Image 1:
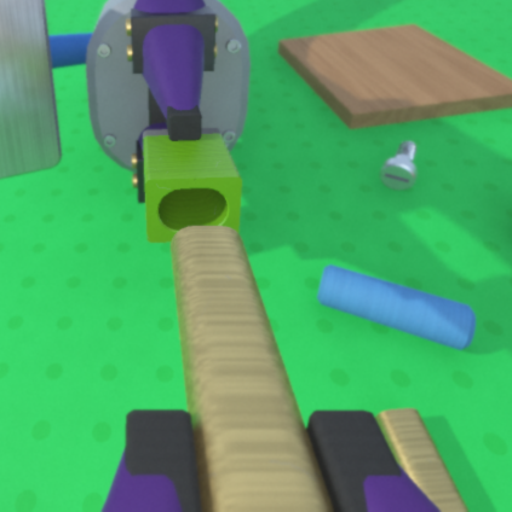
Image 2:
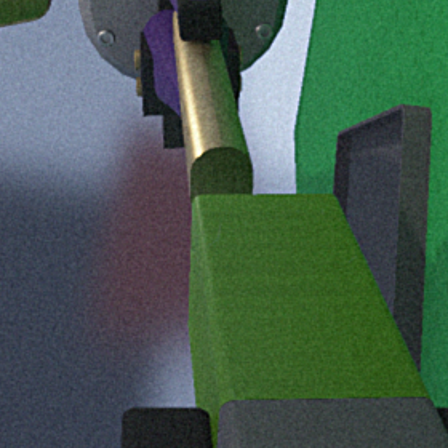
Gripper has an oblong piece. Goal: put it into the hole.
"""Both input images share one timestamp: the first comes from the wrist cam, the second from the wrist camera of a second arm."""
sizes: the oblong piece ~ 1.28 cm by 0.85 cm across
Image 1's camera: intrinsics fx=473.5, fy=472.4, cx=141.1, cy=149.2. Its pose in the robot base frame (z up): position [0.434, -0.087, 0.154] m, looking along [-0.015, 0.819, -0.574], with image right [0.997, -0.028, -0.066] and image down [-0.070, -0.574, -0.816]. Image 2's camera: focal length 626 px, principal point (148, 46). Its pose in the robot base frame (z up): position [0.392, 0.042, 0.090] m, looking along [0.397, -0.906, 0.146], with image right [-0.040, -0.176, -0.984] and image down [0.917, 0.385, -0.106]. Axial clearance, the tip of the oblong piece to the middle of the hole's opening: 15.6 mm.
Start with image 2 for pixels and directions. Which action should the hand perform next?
Twist the oblong piece 3° counterclockwise, as seen from its rear end. Shift the oblong piece 2 mm right. Then guide it straight in.
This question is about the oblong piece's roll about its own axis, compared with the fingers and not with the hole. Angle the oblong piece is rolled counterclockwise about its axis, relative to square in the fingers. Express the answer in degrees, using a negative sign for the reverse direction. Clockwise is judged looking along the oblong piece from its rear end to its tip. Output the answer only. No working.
0
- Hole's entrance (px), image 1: (193, 210)
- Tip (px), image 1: (206, 245)
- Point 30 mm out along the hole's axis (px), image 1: (215, 313)
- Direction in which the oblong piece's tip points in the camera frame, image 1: [-0.01, -0.42, 0.91]
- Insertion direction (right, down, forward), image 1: [-0.01, -0.40, 0.91]
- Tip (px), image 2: (221, 186)
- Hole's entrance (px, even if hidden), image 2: (259, 266)
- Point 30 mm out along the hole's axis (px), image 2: (224, 127)
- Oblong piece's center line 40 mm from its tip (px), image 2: (198, 60)
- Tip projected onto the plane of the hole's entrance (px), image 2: (239, 270)
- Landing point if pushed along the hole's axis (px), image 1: (195, 201)
